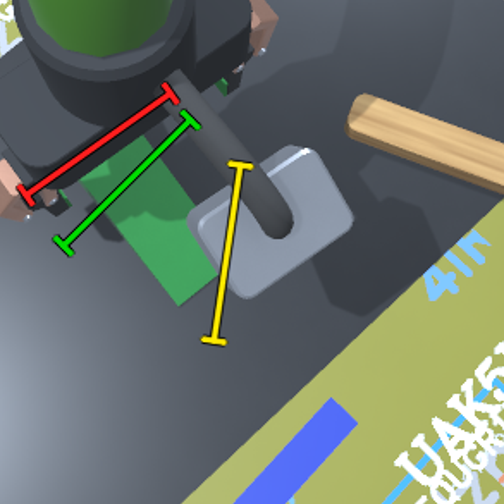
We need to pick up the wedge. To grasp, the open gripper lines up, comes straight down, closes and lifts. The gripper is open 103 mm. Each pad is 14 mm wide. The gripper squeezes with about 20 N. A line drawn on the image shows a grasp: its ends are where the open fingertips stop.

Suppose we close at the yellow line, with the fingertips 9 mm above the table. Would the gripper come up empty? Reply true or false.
true
